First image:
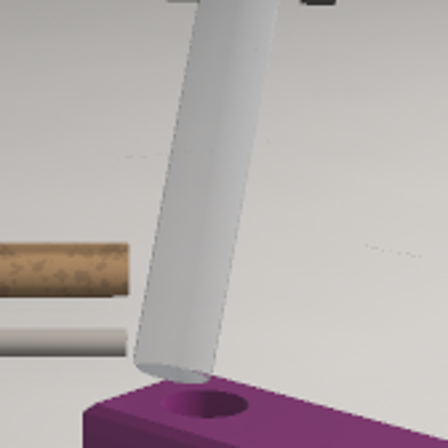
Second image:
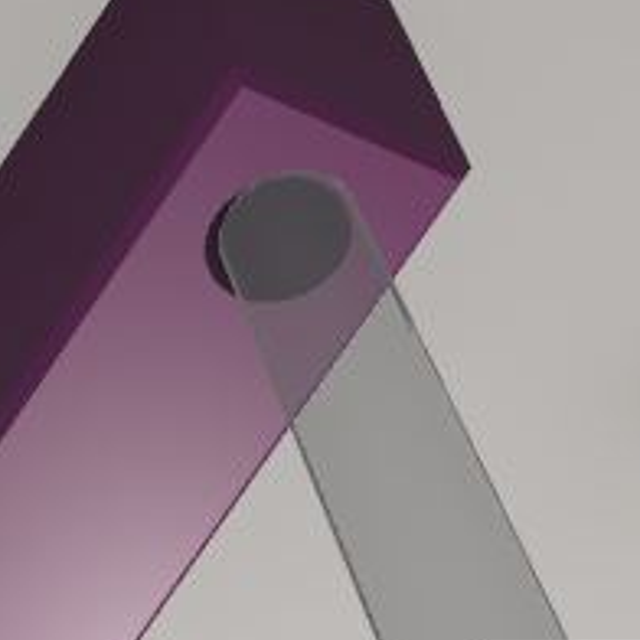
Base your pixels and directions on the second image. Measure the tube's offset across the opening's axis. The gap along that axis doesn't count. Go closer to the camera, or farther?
Farther.
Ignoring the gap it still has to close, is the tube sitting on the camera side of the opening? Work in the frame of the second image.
Yes
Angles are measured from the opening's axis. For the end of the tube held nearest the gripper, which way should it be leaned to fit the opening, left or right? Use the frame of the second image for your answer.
left
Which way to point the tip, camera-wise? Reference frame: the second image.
Away from the camera.
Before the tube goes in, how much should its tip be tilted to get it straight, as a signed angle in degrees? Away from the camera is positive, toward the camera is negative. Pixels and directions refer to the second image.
+10°
